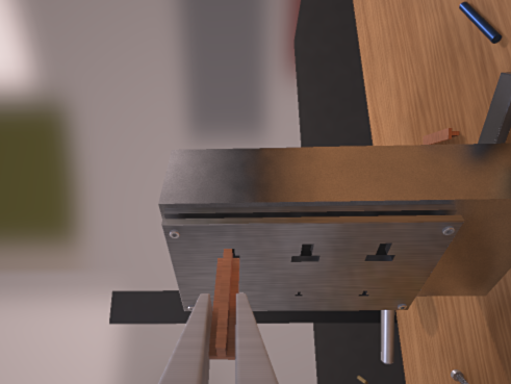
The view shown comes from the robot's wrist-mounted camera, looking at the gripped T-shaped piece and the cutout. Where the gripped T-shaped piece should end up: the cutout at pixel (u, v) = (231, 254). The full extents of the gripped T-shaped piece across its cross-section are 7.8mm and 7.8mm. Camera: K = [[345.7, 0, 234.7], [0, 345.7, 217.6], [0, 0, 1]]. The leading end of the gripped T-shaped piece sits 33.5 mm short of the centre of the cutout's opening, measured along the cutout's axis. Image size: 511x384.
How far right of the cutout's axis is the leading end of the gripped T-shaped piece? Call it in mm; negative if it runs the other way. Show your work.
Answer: Leading end at (228, 255), cutout at (231, 254)
Gap along the axis ≈ 33.5 mm
Pushed straight in, it lands at (230, 192)
Its miss has a component of 2.7 px left
Scale that way ≈ 2.16 px/mm
Offset = 2.7 / 2.16 = 1.2 mm
Answer: -1.2
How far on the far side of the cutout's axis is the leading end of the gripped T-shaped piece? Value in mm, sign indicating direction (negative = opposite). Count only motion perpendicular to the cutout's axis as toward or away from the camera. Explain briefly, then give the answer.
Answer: Leading end at (228, 255), cutout at (231, 254)
Gap along the axis ≈ 33.5 mm
Pushed straight in, it lands at (230, 192)
Its miss has a component of 61.0 px towards the camera
Scale that way ≈ 1.47 px/mm
Offset = 61.0 / 1.47 = 41.5 mm
Answer: -41.5
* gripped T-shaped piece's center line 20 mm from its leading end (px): (224, 306)
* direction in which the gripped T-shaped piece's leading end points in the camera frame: [0.04, -0.72, 0.70]
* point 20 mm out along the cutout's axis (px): (230, 287)
